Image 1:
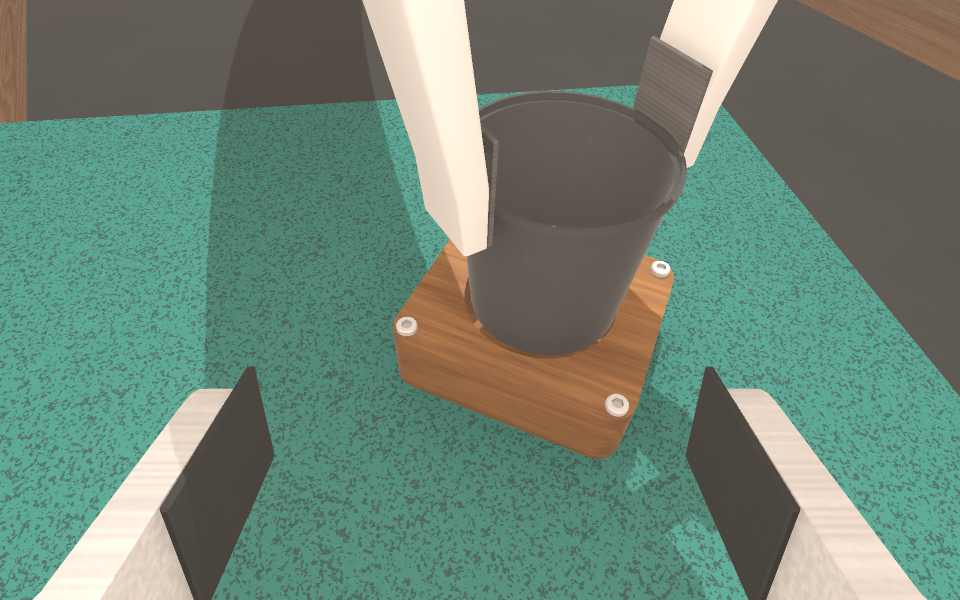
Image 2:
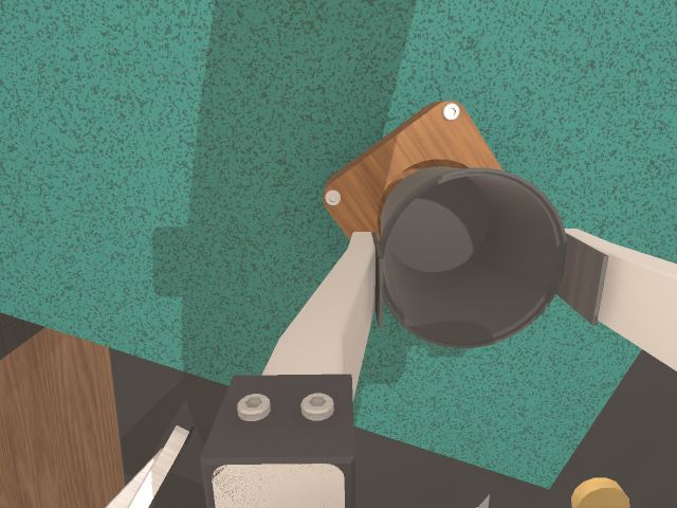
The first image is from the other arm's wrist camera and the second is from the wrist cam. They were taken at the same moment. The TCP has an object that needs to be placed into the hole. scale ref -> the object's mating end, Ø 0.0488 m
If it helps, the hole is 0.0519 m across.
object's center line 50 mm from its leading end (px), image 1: (563, 174)

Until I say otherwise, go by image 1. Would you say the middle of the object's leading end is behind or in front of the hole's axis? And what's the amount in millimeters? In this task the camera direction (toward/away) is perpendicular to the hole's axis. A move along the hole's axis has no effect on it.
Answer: in front, 1 mm

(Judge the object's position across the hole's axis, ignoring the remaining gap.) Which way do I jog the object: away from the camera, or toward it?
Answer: away
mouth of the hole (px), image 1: (540, 295)
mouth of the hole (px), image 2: (435, 218)
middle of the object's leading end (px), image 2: (435, 221)
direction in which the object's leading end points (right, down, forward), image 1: [-0.03, 0.65, 0.76]
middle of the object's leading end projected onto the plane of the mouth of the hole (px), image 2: (434, 221)
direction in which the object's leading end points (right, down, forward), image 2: [0.00, -0.31, 0.95]
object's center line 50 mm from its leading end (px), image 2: (465, 257)
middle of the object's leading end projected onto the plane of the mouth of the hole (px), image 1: (542, 298)

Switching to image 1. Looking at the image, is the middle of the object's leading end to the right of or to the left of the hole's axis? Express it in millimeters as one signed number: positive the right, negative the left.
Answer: 1
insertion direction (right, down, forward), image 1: [-0.03, 0.65, 0.76]
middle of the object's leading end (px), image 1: (543, 296)

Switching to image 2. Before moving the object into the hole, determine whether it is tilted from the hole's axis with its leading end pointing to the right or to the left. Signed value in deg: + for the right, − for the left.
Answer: 0
